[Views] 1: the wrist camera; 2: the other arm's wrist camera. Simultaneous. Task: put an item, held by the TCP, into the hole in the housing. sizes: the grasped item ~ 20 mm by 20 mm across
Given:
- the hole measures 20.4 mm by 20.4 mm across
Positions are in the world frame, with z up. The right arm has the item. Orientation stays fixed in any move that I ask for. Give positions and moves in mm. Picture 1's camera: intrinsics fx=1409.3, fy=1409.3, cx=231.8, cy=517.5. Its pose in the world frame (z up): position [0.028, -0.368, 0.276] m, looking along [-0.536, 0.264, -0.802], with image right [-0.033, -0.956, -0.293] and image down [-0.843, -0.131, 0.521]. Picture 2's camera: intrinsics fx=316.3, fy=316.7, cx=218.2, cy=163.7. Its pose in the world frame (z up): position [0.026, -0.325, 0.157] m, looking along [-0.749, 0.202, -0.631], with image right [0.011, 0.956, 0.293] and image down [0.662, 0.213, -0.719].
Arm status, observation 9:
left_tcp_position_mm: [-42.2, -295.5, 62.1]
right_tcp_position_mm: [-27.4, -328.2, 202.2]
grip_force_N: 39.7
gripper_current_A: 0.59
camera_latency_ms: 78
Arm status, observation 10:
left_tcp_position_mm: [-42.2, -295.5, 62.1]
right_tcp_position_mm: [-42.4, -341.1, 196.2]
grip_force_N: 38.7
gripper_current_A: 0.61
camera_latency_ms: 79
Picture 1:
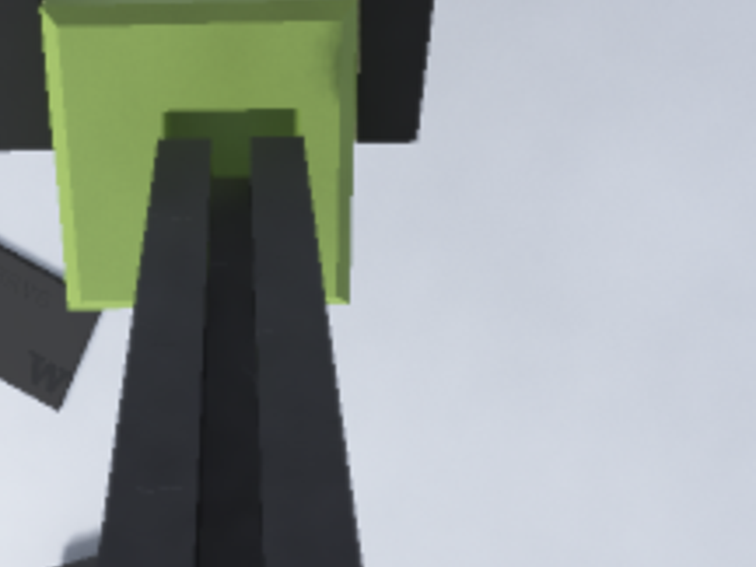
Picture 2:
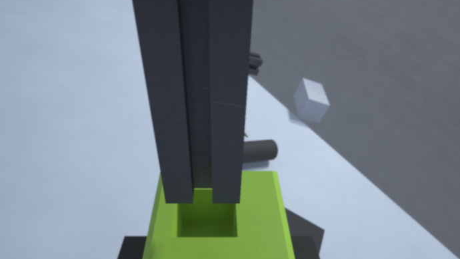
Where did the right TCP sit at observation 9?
[-27.4, -328.2, 202.2]
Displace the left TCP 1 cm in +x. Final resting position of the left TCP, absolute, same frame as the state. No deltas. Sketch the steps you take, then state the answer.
Now at [-42.2, -295.5, 62.1]
Move by [10.0, 0.0, 0.0]
x: -42.2 + 10.0 = -32.2
y: -295.5 + 0.0 = -295.5
z: 62.1 + 0.0 = 62.1
Answer: [-32.2, -295.5, 62.1]
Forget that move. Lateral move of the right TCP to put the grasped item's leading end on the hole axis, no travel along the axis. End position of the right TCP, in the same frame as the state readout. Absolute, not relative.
[-43.8, -341.2, 196.2]
